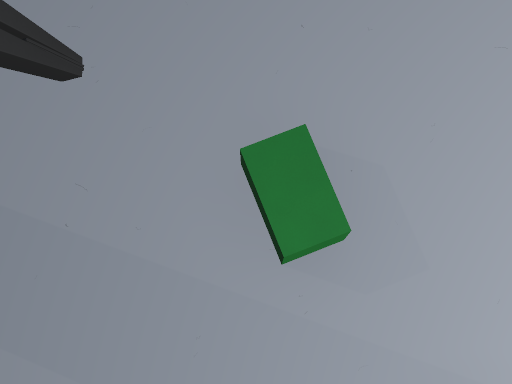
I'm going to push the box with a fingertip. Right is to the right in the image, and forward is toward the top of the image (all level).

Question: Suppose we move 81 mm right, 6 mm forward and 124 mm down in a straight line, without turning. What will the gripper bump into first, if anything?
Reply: The box
